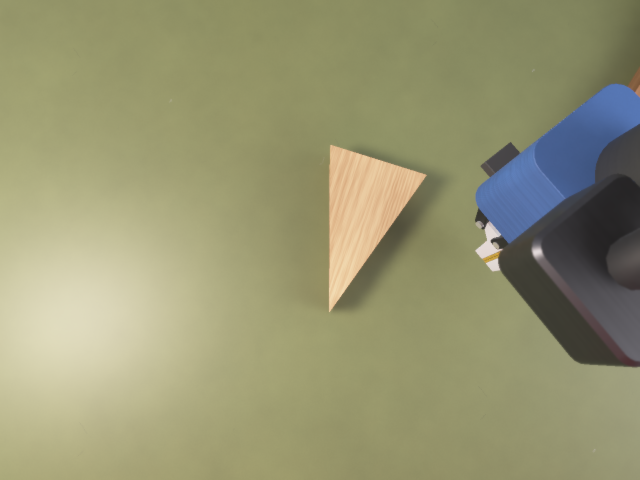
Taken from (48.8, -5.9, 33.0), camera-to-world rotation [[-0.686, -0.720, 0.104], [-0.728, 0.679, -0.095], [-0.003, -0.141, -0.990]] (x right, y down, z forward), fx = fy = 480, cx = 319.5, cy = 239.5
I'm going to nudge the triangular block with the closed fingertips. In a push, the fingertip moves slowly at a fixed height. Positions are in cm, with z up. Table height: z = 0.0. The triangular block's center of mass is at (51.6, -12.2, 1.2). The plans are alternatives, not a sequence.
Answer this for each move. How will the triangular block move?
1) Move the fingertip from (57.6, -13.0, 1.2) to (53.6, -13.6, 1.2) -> It slides, and turns clockwise by about 20° (seen from above).
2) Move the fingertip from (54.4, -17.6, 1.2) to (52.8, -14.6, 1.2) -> It slides along with almost no turn.
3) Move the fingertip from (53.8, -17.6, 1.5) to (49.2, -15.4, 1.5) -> It slides, and turns clockwise by about 35° (seen from above).
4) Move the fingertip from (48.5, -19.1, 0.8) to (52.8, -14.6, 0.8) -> It slides, and turns counterclockwise by about 25° (seen from above).
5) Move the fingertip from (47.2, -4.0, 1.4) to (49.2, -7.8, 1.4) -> It slides along with almost no turn.
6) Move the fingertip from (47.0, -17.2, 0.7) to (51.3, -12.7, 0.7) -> It slides, and turns counterclockwise by about 20° (seen from above).
